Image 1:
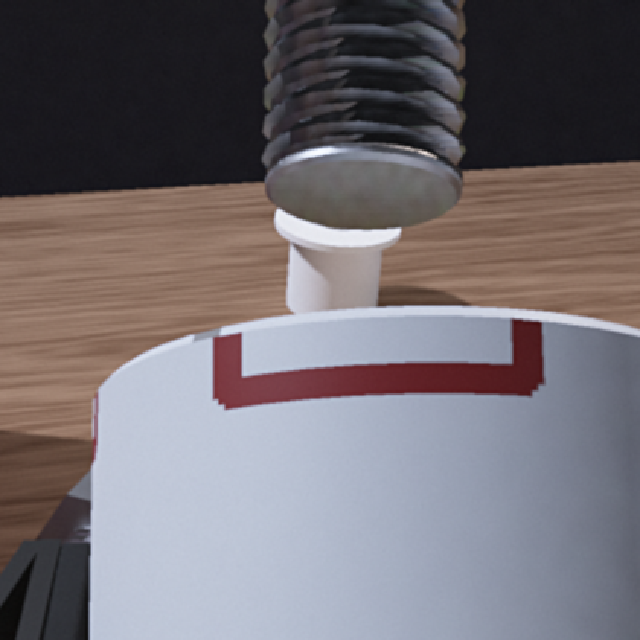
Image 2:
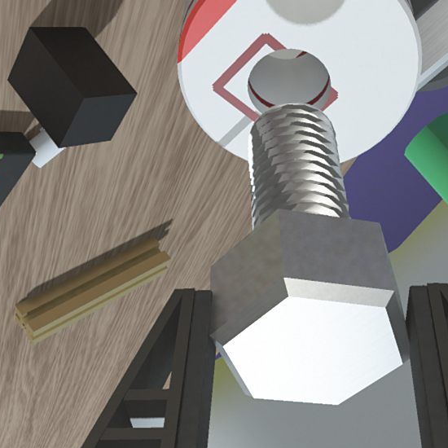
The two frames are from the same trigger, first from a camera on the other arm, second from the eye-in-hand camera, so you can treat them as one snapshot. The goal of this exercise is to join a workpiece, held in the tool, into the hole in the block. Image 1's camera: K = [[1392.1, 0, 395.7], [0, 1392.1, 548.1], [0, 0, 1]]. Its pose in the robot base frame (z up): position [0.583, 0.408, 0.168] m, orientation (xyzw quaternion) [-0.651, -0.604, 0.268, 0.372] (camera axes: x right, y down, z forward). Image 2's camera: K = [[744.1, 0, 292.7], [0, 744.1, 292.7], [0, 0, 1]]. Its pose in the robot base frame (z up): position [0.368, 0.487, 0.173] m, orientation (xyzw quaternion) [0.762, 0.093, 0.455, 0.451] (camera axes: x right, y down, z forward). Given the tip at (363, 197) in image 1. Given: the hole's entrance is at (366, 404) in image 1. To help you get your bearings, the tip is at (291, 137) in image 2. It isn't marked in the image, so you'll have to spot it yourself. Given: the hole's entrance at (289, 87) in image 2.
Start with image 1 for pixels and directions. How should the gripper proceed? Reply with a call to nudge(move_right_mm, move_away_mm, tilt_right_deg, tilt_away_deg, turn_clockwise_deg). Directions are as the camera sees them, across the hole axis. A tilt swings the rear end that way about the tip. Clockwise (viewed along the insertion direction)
nudge(0.0, 0.0, -1, 2, 0)
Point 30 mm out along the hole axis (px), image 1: (361, 37)
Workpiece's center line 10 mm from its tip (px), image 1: (364, 75)
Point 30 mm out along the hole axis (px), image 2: (293, 184)
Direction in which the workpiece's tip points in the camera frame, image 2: [-0.07, -0.73, 0.68]
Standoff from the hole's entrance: 16.6 mm
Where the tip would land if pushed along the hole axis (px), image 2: (289, 87)
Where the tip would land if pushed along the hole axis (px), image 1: (366, 404)
